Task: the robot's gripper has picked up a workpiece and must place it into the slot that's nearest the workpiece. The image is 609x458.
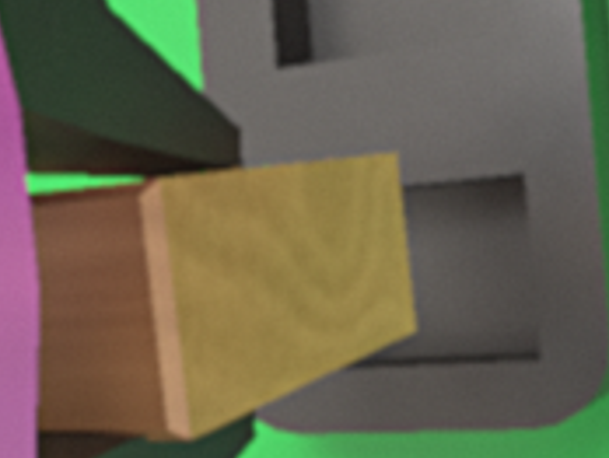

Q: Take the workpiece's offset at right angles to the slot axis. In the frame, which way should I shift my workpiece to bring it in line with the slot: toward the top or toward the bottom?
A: bottom
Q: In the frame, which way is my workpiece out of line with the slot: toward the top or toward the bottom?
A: top
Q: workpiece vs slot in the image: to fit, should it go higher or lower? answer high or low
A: low
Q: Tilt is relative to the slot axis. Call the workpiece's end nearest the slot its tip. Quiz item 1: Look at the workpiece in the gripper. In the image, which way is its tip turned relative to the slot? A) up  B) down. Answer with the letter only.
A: A
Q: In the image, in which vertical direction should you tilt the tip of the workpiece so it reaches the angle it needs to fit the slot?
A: Down
